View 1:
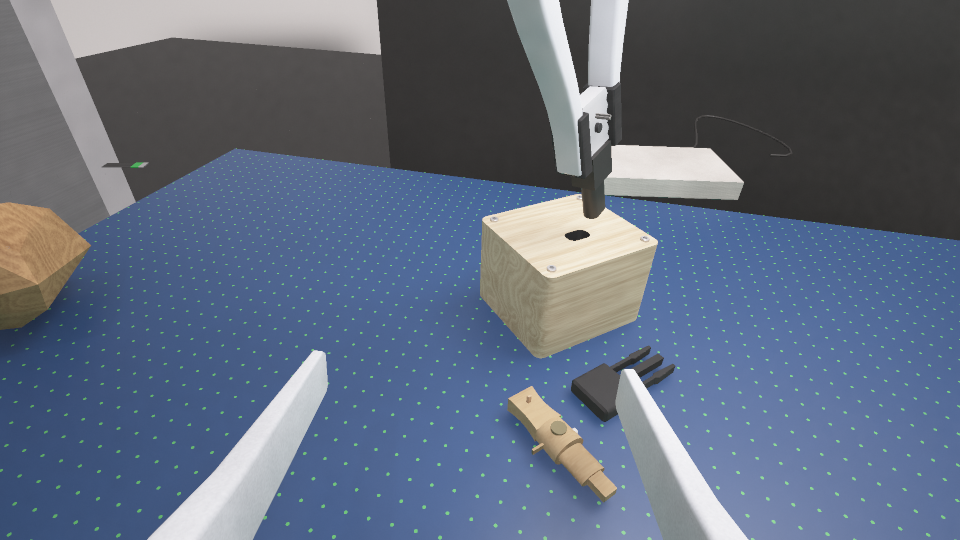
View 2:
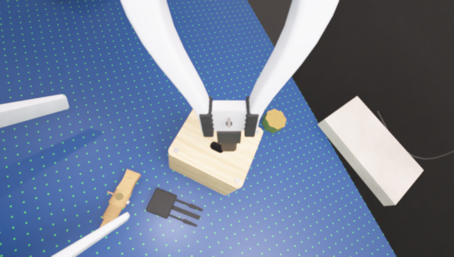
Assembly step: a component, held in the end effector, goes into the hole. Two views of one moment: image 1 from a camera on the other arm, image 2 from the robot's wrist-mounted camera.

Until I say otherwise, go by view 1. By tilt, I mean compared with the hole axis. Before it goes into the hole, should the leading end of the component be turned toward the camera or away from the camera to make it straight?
toward
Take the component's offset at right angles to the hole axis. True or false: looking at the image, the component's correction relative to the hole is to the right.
False
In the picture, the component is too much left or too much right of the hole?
Too much right
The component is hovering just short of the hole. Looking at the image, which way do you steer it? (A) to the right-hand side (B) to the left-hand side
B
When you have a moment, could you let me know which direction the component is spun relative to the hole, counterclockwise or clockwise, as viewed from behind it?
Counterclockwise
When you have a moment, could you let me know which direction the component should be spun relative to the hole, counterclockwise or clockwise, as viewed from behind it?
Clockwise
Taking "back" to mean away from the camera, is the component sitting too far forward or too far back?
too far back
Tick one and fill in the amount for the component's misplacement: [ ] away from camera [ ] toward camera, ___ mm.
Away from camera, 5.7 mm
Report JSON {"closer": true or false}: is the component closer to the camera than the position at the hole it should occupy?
{"closer": false}
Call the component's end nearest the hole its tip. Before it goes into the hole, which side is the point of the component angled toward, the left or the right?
It's angled toward the right.
